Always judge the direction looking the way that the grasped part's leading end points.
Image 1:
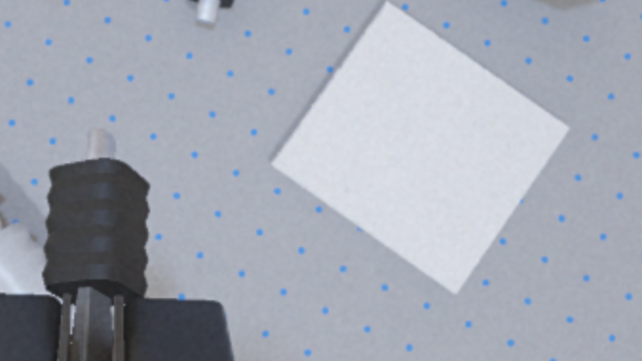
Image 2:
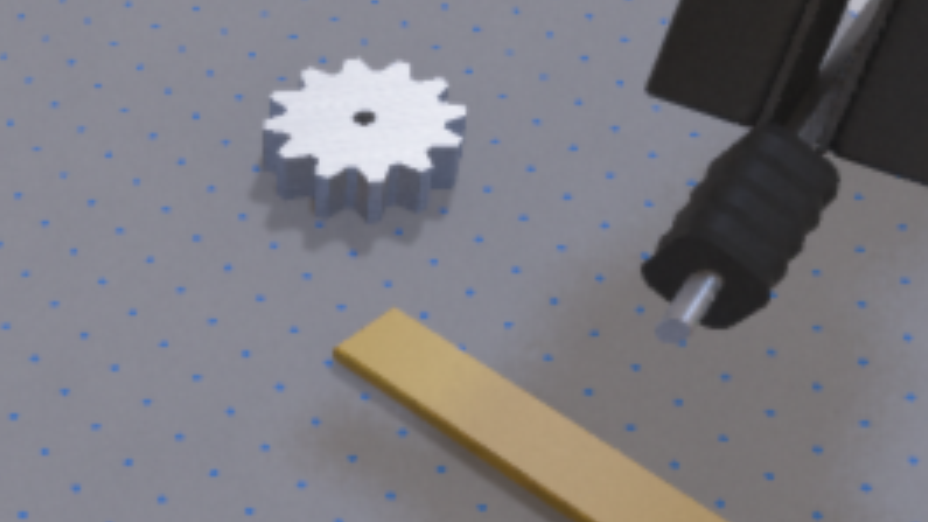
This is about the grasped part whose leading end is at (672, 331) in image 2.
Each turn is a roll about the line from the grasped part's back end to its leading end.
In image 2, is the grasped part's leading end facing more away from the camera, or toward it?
toward
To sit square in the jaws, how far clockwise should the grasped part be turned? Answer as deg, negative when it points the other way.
+28
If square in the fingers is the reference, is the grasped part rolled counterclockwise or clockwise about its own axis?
counterclockwise
